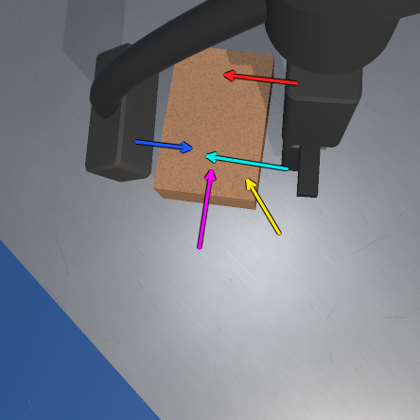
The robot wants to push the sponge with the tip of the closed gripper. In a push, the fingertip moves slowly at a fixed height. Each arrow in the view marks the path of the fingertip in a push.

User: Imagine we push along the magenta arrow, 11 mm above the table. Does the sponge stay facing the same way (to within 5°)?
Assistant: Yes
